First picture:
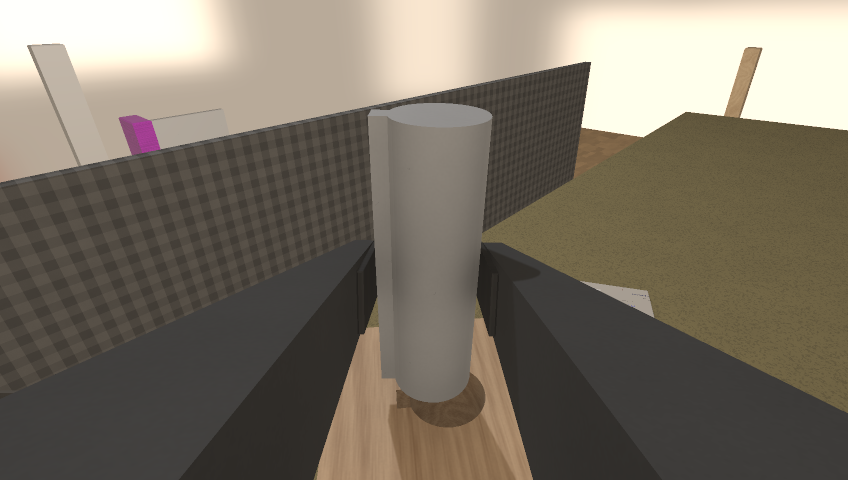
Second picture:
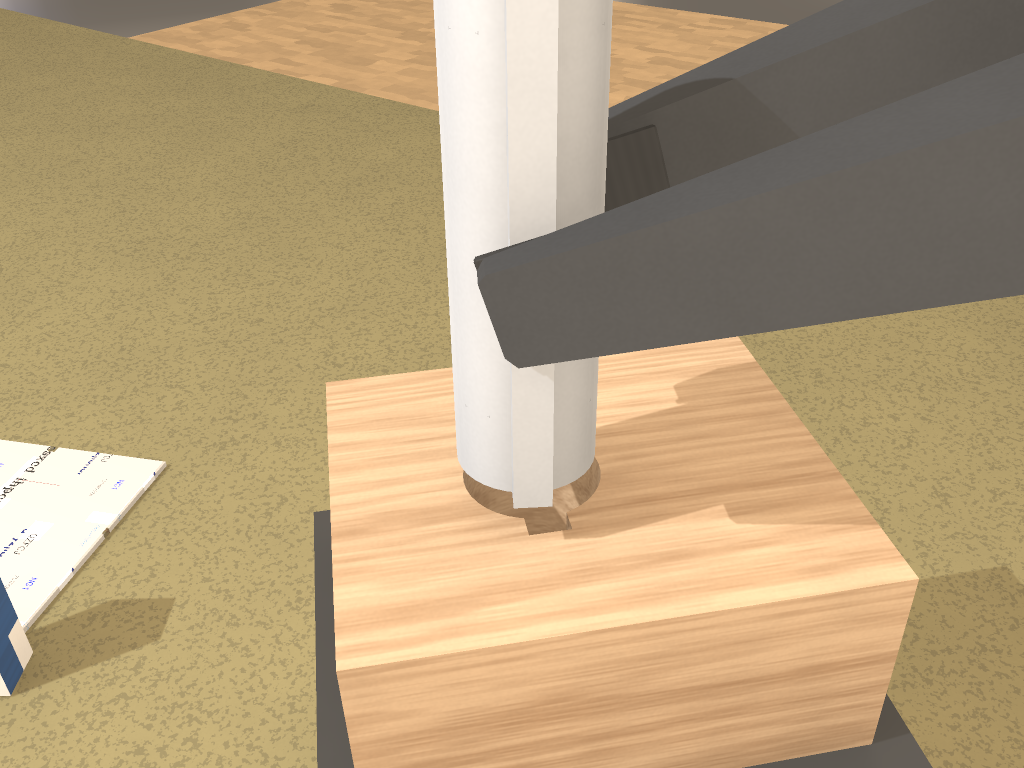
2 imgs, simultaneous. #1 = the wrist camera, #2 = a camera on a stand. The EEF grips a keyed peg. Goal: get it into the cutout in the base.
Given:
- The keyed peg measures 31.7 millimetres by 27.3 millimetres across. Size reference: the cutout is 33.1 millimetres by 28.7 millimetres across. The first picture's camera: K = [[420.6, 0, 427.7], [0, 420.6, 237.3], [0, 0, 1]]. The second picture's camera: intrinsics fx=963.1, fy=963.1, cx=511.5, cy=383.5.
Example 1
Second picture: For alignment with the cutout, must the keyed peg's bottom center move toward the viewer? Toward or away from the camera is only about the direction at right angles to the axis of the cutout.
No

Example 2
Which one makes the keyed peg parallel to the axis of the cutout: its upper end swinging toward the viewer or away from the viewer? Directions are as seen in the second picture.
Toward

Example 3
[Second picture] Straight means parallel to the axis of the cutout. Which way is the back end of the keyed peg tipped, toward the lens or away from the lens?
Away from the lens

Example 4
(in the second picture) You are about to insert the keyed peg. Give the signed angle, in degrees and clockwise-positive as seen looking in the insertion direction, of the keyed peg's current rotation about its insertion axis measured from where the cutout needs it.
+6.7°

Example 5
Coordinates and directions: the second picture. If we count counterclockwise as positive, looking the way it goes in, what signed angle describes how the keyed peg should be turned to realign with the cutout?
6.7°

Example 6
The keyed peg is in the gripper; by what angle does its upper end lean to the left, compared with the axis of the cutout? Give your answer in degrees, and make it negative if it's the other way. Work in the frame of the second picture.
-0.7
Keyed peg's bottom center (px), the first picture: [432, 371]
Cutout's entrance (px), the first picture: [446, 394]
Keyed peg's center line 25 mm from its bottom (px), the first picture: [433, 318]
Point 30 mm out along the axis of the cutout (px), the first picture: [447, 331]
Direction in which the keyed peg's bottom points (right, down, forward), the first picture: [-0.02, 0.87, 0.49]
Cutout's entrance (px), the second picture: [531, 472]
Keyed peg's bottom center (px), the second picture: [525, 450]
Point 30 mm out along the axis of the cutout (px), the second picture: [529, 349]
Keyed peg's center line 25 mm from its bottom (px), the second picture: [525, 339]
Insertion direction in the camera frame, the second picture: [0.03, 0.83, 0.55]
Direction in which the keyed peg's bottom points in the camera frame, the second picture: [0.01, 0.85, 0.52]
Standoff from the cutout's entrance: 1.00 cm
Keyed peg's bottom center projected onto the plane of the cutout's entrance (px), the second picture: [526, 489]
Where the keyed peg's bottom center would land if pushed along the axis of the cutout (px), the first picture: [432, 391]

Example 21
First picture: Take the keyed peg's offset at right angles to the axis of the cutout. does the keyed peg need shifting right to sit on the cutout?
yes

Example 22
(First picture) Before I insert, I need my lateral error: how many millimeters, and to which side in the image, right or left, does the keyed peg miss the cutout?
5.4 mm, left

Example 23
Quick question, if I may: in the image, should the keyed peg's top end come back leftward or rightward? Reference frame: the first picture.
It should come back 1.9° leftward.

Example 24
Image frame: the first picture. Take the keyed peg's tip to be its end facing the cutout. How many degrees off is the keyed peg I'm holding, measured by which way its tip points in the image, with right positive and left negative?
-1.9°
